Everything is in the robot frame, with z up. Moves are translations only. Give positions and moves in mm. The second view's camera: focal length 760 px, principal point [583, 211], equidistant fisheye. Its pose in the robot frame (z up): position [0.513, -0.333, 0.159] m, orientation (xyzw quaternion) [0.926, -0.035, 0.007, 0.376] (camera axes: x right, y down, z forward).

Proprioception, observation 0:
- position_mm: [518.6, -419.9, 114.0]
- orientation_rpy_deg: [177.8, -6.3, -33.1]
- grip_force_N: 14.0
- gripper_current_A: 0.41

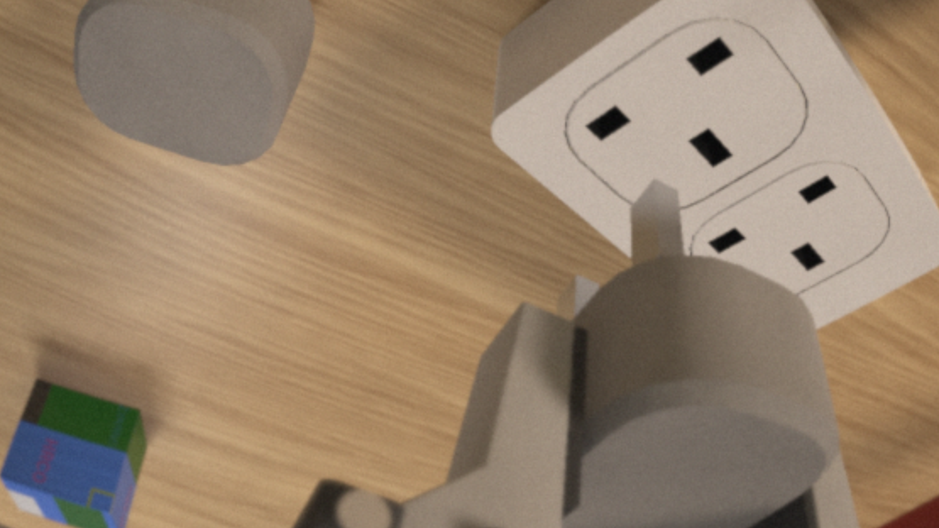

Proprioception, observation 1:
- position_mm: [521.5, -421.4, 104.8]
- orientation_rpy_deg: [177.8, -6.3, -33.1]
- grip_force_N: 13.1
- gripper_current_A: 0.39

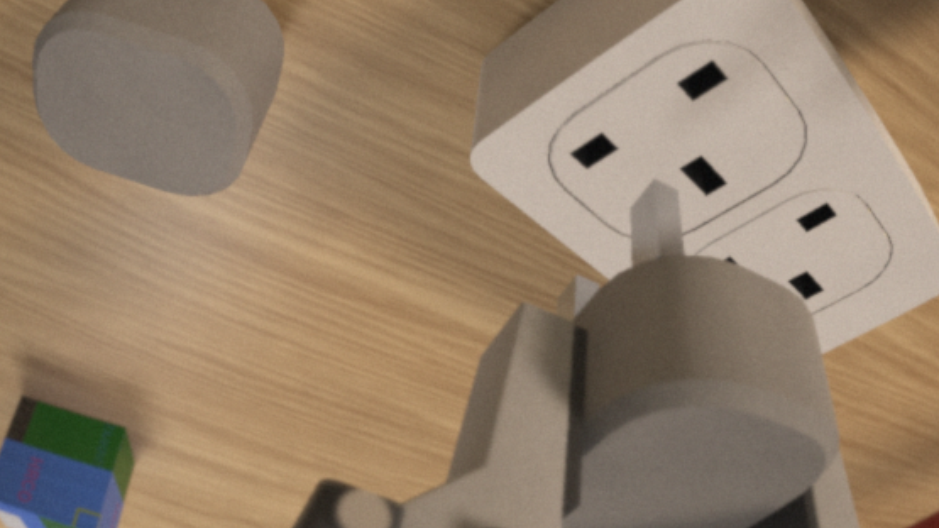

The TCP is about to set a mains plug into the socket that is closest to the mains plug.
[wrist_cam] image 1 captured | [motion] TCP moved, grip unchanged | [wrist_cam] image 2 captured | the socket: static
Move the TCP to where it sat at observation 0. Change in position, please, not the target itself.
[-2.9, 1.5, 9.2]
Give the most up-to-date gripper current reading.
0.39 A
